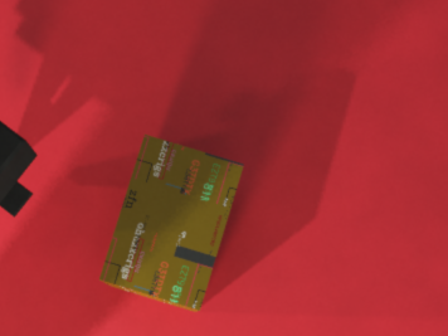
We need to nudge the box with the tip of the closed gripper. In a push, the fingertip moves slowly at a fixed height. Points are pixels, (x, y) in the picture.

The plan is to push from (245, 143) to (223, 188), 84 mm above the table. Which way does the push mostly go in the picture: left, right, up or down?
down

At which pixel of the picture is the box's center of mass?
(171, 230)

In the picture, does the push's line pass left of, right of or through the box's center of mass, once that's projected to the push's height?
Right of it

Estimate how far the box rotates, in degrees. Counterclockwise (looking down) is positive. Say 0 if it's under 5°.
-10
